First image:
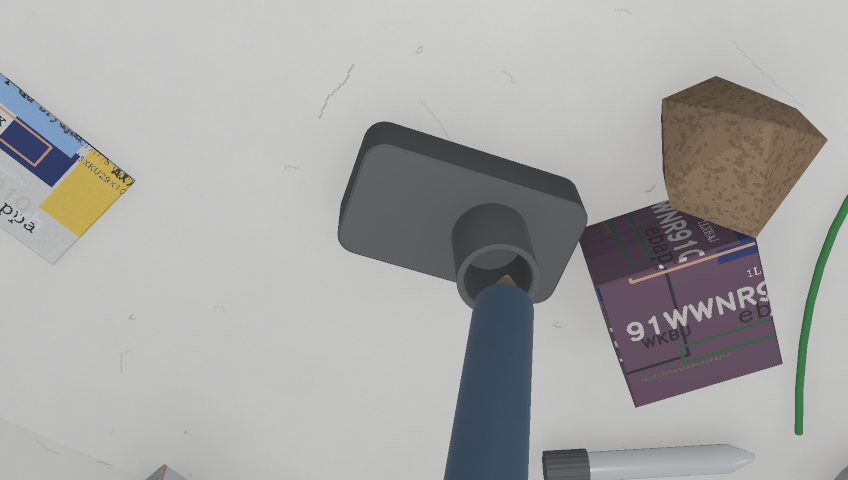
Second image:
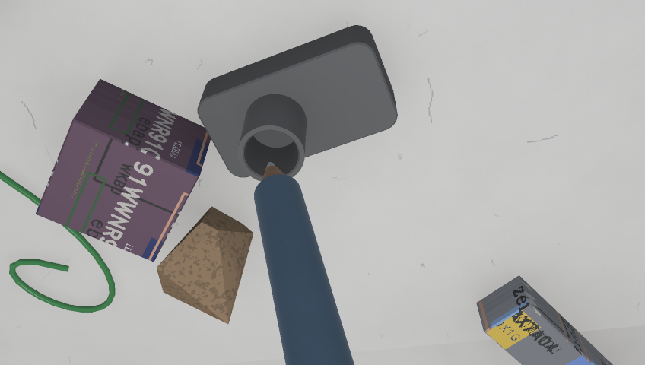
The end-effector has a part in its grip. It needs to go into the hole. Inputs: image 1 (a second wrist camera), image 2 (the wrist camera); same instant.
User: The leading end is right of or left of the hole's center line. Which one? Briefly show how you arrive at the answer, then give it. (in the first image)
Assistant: Leading end at (506, 277), hole at (498, 280)
Gap along the axis ≈ 1.2 mm
Pushed straight in, it lands at (506, 274)
Its miss has a component of 8.9 px right
Scale that way ≈ 3.89 px/mm
Offset = 8.9 / 3.89 = 2.3 mm
Final answer: right
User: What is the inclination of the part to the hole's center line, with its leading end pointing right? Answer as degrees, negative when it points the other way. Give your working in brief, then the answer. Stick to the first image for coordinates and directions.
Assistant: Leading end at (506, 277)
50 mm back along its center line: (496, 378)
If it were straight, that would be at (533, 401)
The difference has a component of 31.3 px left
At about 4.82 px/mm, that's 31.3 / 4.82 = 6.5 mm
Its tail end leans asin(6.5 / 50) = 7° that way, so its leading end points right
Final answer: 7
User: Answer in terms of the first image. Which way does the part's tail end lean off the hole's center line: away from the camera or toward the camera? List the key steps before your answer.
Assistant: Leading end at (506, 277)
50 mm back along its center line: (496, 378)
If it were straight, that would be at (533, 401)
The difference has a component of 27.5 px toward the camera
At about 3.8 px/mm, that's 27.5 / 3.8 = 7.2 mm
Its tail end leans asin(7.2 / 50) = 8° that way, so its leading end points away from the camera
Final answer: toward
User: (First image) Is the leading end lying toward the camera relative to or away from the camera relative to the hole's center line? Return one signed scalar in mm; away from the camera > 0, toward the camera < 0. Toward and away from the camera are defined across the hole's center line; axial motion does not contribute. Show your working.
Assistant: The first image: leading end at (506, 277), hole at (498, 280)
The second image: leading end at (270, 163), hole at (271, 155)
Let g be the gap along the axis, d the offset away from the first image's camera, and s the offset to the right in the first image
s ≈ 2.3 mm
In the first image it looks -0.4 mm out along the axis: 0.53 g + 0.85 d - 0.01 s = -0.4
In the second image it looks 2.8 mm out along the axis: 0.51 g - 0.39 d + 0.77 s = 2.8
Solving: g = 1.1 mm, d = -1.2 mm
Final answer: -1.2
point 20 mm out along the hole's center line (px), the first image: (506, 324)
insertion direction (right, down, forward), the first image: [-0.03, -0.49, 0.87]
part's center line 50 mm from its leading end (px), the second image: (293, 256)
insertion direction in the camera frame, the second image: [0.01, -0.54, 0.84]
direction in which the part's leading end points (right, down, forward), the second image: [-0.18, -0.51, 0.84]
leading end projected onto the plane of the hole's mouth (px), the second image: (270, 161)
